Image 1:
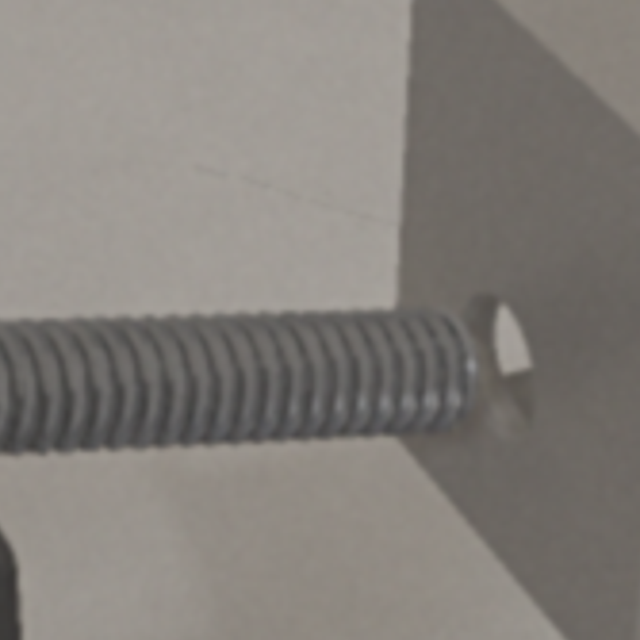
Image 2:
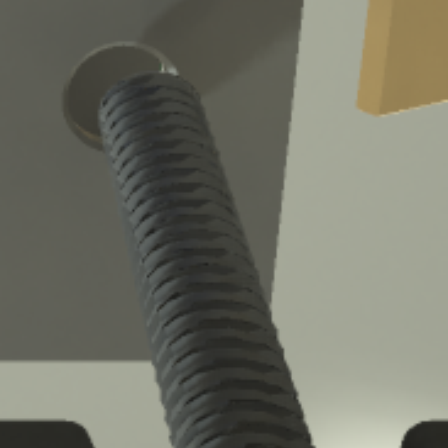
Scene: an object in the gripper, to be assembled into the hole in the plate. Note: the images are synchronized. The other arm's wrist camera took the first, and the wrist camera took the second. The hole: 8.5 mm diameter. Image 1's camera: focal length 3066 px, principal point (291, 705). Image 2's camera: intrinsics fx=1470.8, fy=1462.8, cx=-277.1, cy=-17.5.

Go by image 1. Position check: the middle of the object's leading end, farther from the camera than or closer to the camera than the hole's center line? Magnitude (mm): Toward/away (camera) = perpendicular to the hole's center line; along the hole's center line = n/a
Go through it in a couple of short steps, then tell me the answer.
Image 1: tip at (444, 370), hole at (497, 367)
Image 2: tip at (148, 109), hole at (121, 98)
Let g be the gap along the axis, d the offset away from image 1's camera, and s the offset downward in image 1
s ≈ -0.7 mm
In image 1 it looks 3.2 mm out along the axis: 0.91 g + 0.42 d = 3.2
In image 2 it looks 1.1 mm across the axis (right is positive): 1.0 d + 0.01 s = 1.1
Solving: g = 3.0 mm, d = 1.1 mm
Final answer: Farther, 1.1 mm
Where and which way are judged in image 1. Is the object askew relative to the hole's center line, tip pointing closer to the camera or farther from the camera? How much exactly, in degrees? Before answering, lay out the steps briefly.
If it were straight, the object would be seen about 66° from end-on
It's seen about 53° from end-on
Its tail end leans 66 - 53 = 13° closer to the camera, so its tip points farther from the camera
Final answer: Farther, 13 degrees
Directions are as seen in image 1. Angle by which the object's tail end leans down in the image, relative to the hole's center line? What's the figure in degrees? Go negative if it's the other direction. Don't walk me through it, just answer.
-9
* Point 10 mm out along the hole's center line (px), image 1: (352, 405)
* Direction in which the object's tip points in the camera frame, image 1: [0.82, -0.09, 0.56]
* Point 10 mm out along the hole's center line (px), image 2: (157, 143)
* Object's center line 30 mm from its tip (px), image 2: (229, 400)
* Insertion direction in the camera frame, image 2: [0.00, -0.26, 0.97]
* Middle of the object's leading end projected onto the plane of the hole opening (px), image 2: (137, 96)
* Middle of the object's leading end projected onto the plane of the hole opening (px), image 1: (487, 359)
